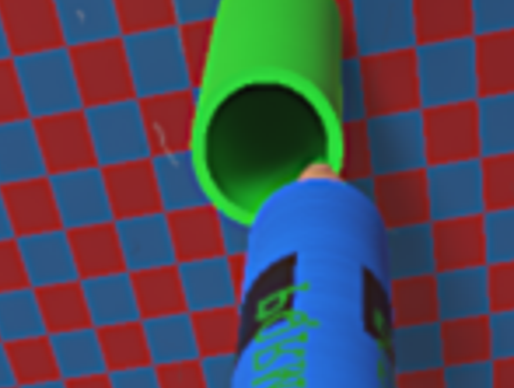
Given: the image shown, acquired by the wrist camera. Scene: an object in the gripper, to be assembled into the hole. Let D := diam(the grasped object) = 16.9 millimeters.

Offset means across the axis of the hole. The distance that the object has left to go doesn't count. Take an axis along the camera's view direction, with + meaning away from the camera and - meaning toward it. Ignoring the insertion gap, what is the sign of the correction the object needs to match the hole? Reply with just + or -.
+
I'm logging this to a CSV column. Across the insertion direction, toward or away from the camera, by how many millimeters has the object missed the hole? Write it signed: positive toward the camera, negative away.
1.6
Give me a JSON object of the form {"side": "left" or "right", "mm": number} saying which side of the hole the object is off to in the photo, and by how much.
{"side": "right", "mm": 7.5}
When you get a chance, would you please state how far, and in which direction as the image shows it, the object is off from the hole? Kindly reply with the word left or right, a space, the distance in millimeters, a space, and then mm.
right 7.5 mm
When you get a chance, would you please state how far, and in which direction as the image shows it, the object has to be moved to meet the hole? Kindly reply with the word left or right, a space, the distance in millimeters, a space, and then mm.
left 7.5 mm
